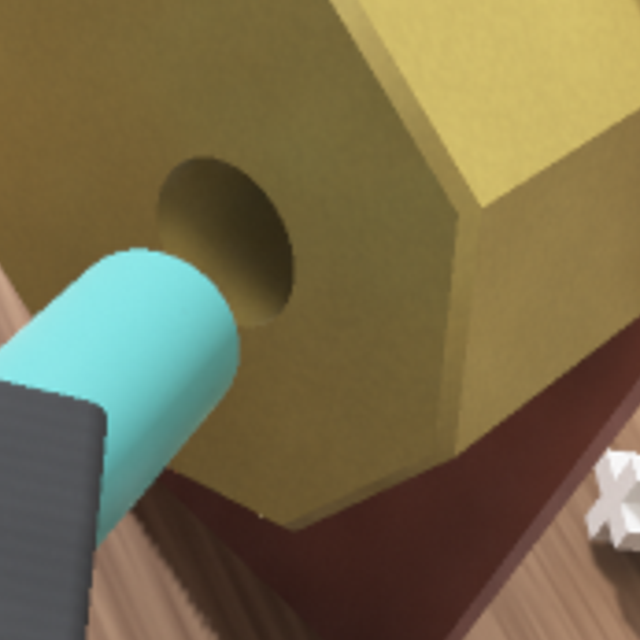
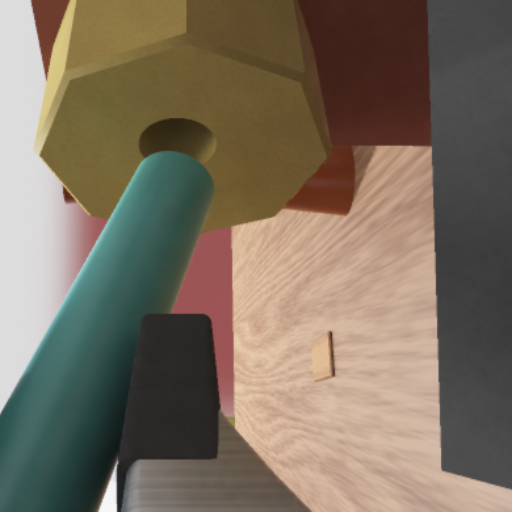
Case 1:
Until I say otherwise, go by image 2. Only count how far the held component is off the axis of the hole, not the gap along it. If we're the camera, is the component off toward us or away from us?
toward us
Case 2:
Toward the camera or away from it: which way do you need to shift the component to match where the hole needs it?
Away
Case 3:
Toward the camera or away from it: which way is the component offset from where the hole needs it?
Toward
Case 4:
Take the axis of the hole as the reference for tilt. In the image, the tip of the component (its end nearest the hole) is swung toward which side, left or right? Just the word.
right
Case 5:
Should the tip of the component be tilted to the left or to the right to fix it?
The tip should be tilted to the left.
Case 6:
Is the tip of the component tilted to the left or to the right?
The tip is tilted to the right.
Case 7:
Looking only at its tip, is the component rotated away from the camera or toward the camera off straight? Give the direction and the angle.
Away from the camera, 16°
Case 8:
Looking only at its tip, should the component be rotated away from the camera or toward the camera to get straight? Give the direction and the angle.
Toward the camera, 16°
